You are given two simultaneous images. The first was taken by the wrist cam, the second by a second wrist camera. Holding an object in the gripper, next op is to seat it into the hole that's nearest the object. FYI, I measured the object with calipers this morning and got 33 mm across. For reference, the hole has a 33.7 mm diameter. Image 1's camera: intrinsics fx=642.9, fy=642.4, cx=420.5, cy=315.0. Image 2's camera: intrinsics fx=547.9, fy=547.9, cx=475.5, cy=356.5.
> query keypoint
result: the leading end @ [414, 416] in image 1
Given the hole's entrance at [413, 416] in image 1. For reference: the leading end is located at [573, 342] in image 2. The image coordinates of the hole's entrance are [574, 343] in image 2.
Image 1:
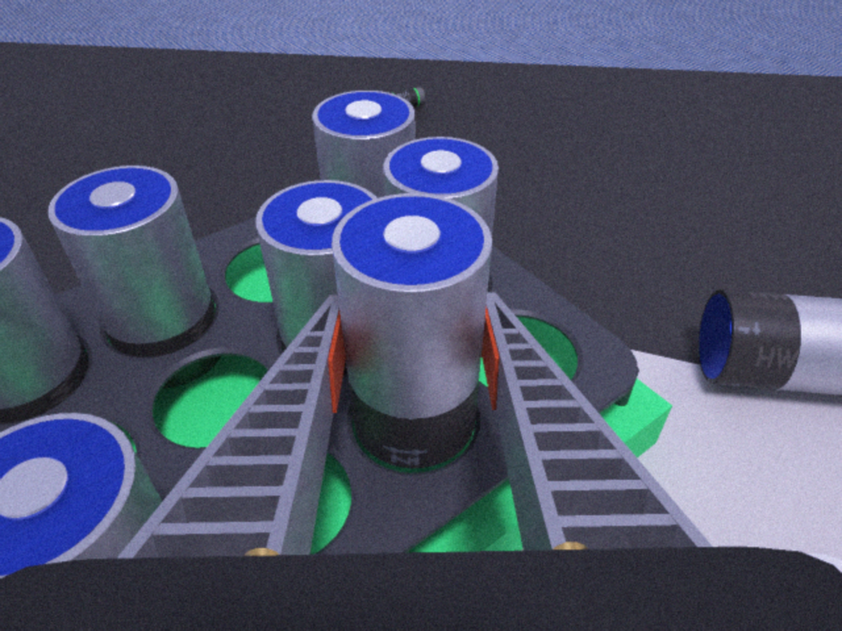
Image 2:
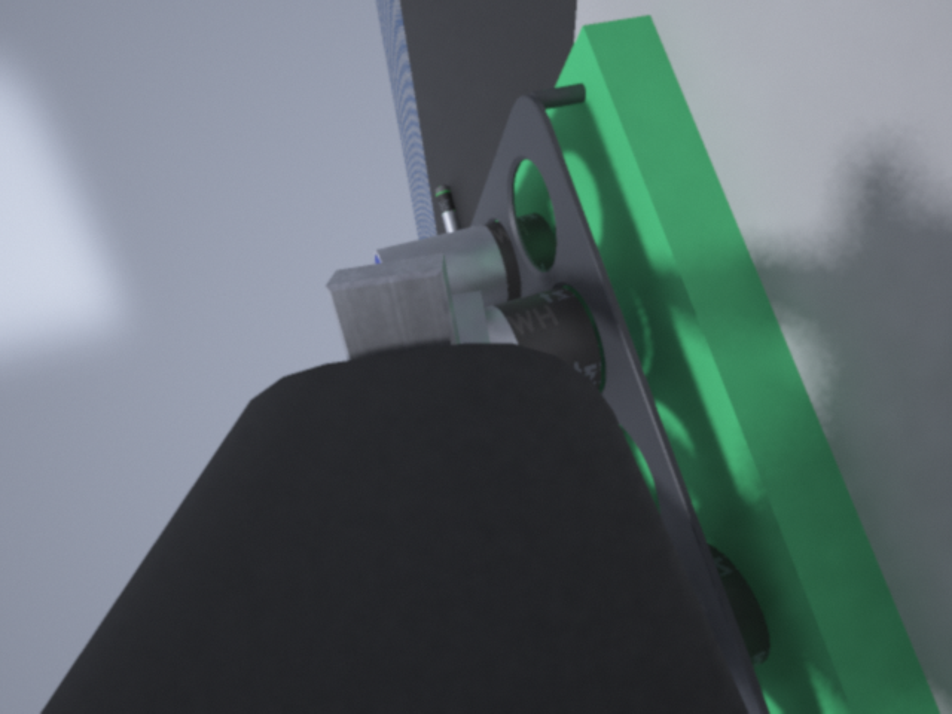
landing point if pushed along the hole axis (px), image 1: [414, 417]
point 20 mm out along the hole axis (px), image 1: [412, 368]
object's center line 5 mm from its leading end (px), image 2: [557, 347]
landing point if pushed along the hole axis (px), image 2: [574, 342]
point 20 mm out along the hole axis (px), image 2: [510, 361]
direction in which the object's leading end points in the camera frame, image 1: [0.00, 0.72, 0.70]
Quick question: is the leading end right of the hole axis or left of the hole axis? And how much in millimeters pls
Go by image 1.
0.3 mm right
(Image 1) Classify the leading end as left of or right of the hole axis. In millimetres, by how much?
0.3 mm right
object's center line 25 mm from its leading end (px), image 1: [413, 354]
